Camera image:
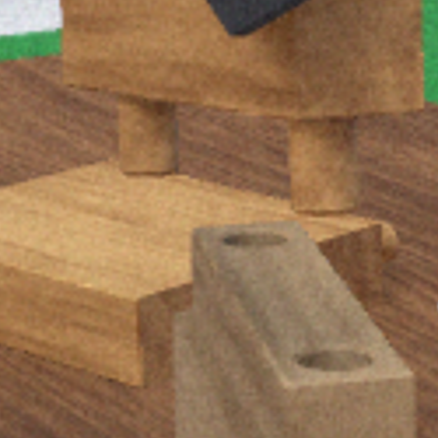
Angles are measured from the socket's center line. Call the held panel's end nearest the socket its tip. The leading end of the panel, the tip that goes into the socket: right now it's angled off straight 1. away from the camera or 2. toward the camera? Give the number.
2
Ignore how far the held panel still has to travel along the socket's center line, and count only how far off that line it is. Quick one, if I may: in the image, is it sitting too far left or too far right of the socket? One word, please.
left
